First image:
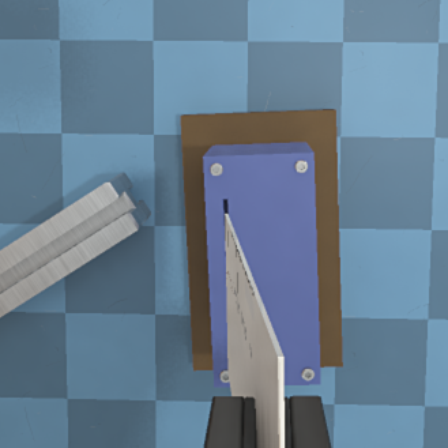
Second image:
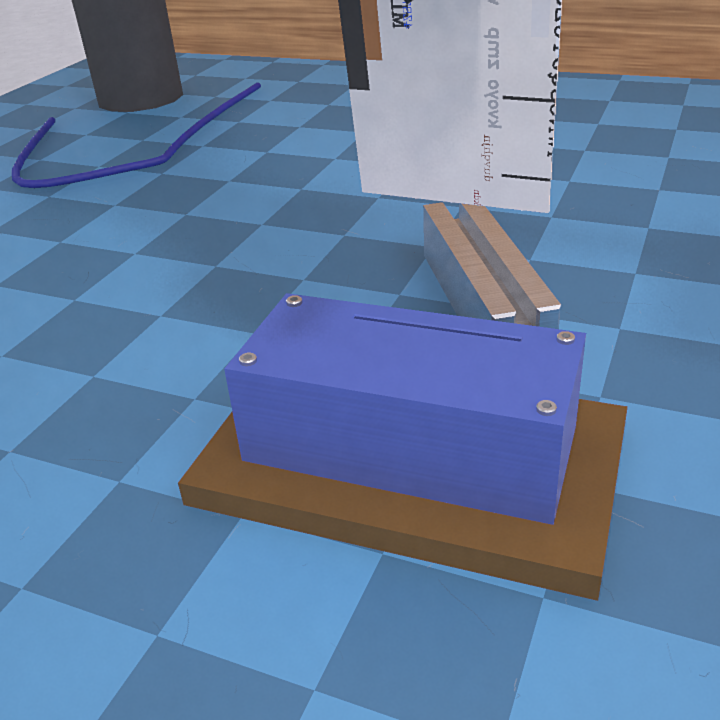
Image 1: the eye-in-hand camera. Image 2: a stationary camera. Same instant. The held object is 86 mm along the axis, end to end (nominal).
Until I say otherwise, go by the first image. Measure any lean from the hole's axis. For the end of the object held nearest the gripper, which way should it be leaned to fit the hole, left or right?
left
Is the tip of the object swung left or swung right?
It's swung left.
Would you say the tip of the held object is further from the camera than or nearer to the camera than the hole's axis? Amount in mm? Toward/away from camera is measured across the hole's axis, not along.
7.3 mm nearer
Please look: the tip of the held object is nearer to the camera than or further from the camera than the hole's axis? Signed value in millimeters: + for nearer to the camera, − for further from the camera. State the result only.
+7.3
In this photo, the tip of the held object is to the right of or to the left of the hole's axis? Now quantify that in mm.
2.1 mm right
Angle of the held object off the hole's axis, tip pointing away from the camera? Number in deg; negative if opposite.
+3
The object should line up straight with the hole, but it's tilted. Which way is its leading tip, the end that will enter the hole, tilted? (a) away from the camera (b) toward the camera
a
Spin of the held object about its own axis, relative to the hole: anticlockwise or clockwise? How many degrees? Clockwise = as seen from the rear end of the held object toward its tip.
1° clockwise
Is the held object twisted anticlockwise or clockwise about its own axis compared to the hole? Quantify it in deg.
1° clockwise
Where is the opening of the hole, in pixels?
(227, 262)
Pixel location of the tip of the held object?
(227, 293)
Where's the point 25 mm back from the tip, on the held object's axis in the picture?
(236, 331)
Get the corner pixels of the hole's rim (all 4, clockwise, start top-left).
(223, 201), (227, 201), (232, 322), (228, 323)
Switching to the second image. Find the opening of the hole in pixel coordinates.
(434, 327)
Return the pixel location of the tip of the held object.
(452, 201)
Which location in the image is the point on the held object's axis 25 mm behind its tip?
(449, 120)
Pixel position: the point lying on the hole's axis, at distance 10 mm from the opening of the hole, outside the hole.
(434, 300)
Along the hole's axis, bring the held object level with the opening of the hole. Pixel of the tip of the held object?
(452, 336)
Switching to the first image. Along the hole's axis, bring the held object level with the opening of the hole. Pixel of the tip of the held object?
(235, 247)
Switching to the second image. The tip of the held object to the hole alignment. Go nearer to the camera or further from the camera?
further
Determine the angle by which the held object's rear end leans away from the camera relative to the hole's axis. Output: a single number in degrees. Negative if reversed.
-10
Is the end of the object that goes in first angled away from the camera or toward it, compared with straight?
away
